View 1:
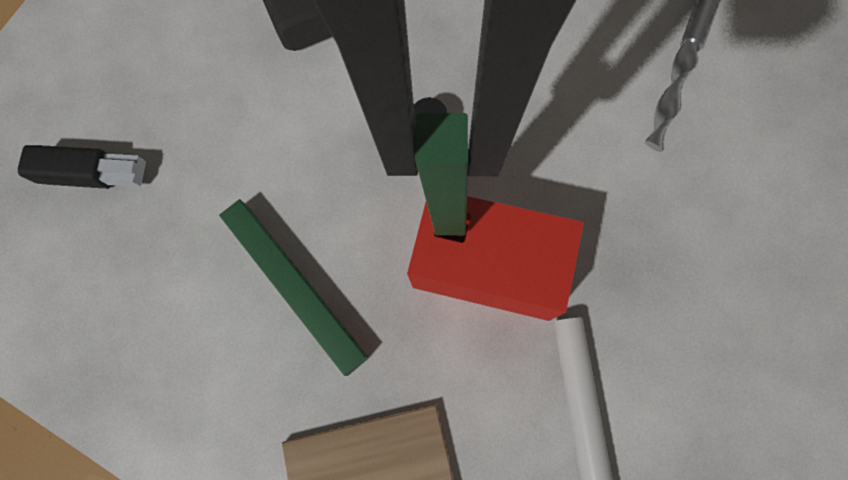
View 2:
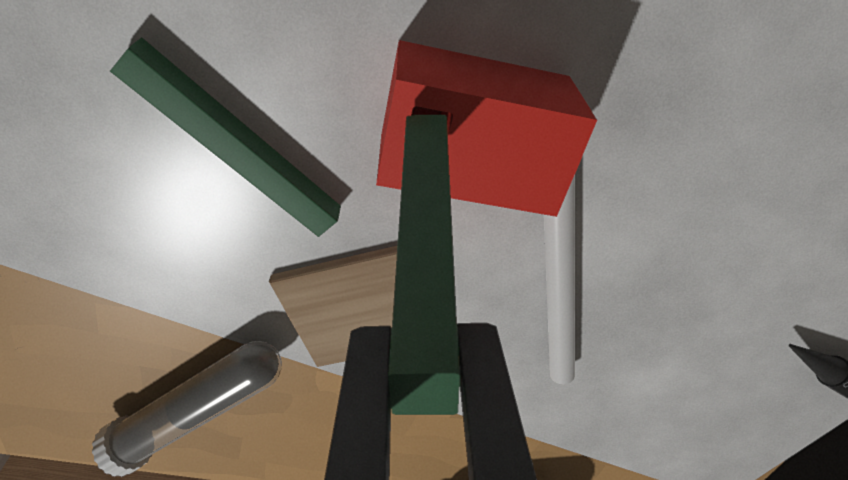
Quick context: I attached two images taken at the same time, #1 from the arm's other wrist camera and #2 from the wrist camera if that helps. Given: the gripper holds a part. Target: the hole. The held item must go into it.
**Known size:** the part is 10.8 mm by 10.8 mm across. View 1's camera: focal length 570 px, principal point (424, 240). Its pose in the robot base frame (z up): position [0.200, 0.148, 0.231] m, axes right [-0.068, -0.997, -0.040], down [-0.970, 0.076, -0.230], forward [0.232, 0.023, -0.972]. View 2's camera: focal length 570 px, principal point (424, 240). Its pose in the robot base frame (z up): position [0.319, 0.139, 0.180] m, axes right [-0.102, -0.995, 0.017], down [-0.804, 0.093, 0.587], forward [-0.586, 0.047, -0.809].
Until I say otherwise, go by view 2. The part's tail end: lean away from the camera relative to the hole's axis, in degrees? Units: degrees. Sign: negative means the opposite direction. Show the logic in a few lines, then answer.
Tip at (426, 133)
50 mm back along its center line: (425, 256)
If it were straight, that would be at (431, 243)
The difference has a component of 12.5 px away from the camera
At about 4.0 px/mm, that's 12.5 / 4.0 = 3.1 mm
Its tail end leans asin(3.1 / 50) = 4° that way, so its tip points toward the camera
=> +4

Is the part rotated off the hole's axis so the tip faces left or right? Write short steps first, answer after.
Tip at (426, 133)
50 mm back along its center line: (425, 256)
If it were straight, that would be at (431, 243)
The difference has a component of 6.9 px left
At about 5.01 px/mm, that's 6.9 / 5.01 = 1.4 mm
Its tail end leans asin(1.4 / 50) = 2° that way, so its tip points right
=> right

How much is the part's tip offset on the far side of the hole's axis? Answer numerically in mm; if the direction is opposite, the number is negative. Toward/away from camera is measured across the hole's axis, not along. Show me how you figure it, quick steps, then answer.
View 2: tip at (426, 133), hole at (429, 128)
View 1: tip at (450, 219), hole at (452, 225)
Let g be the gap along the axis, d the offset away from view 2's camera, and s the offset to the right in view 2
s ≈ -0.8 mm
In view 2 it looks 1.3 mm out along the axis: 0.42 g + 0.91 d + 0.01 s = 1.3
In view 1 it looks 1.7 mm out along the axis: 0.26 g - 0.97 d + 0.06 s = 1.7
Solving: g = 4.4 mm, d = -0.6 mm
=> -0.6

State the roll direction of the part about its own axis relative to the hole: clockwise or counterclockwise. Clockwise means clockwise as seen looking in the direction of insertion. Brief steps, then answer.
Across its tip, its midline runs from (406, 133) to (446, 133)
Matched to the hole, that would run from (406, 129) to (446, 137)
So it's rolled about 13° counterclockwise
=> counterclockwise
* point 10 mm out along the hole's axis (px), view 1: (452, 217)
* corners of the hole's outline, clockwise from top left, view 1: (440, 206), (471, 213), (464, 243), (433, 236)
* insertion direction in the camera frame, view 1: [0.04, 0.23, 0.97]
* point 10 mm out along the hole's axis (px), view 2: (430, 144)
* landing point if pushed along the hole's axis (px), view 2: (426, 126)
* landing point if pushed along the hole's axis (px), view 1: (450, 223)

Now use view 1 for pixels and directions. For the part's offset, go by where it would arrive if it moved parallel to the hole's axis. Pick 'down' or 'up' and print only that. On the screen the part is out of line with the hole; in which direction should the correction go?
down
